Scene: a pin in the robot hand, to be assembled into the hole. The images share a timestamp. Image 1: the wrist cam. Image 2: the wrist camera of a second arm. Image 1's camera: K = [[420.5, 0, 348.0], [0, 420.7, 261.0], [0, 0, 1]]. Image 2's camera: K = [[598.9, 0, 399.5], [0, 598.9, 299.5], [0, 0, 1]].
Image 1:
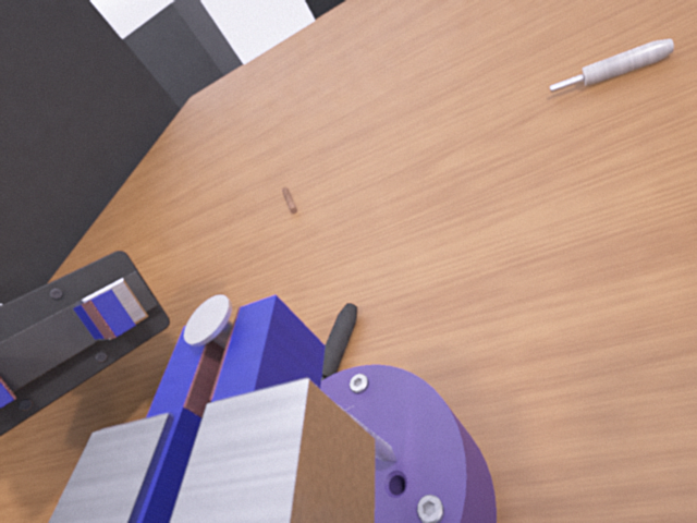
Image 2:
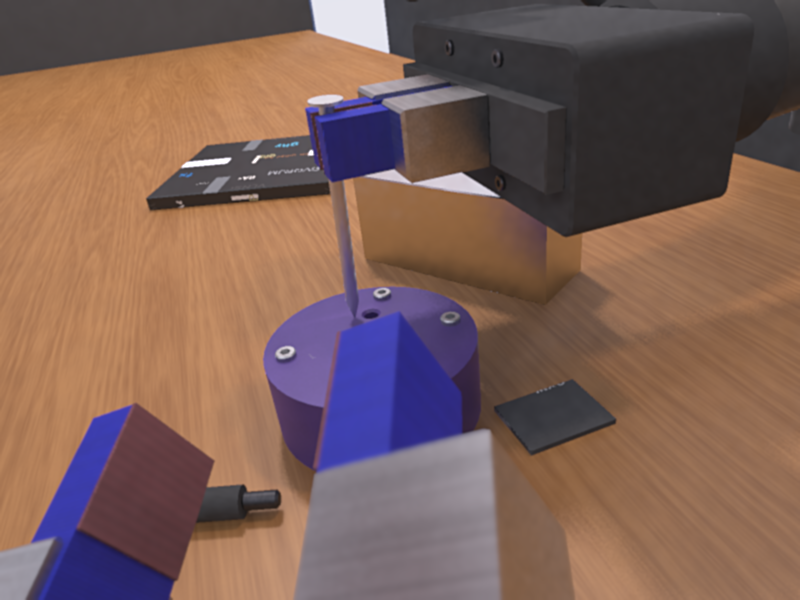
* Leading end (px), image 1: (396, 461)
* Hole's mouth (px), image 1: (395, 483)
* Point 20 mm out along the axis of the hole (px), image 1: (362, 457)
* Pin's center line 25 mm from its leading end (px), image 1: (351, 427)
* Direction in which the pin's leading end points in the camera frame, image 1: [0.52, 0.62, 0.59]
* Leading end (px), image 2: (354, 317)
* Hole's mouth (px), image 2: (371, 313)
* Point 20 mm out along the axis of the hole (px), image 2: (363, 264)
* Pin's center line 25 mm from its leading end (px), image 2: (346, 255)
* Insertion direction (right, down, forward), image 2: [0.11, 0.86, 0.49]
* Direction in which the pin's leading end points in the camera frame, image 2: [0.07, 0.85, 0.53]
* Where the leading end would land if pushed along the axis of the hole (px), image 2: (354, 317)
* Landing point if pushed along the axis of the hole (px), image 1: (396, 461)
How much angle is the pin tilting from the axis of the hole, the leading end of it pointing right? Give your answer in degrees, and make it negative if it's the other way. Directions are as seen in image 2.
-2
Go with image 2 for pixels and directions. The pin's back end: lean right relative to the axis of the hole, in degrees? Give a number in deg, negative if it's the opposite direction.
2
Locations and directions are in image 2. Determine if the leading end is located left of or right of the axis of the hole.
Left
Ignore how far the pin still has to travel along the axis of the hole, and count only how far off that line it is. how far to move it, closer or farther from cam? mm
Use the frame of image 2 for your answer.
farther, 1 mm
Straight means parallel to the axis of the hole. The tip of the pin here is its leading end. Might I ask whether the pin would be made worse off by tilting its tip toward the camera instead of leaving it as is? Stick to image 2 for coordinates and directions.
No
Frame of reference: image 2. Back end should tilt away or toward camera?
away
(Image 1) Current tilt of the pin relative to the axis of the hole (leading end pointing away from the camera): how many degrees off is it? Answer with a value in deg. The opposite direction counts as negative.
-1
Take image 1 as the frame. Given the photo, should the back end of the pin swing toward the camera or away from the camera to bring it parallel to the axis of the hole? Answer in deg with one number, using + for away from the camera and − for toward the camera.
-1
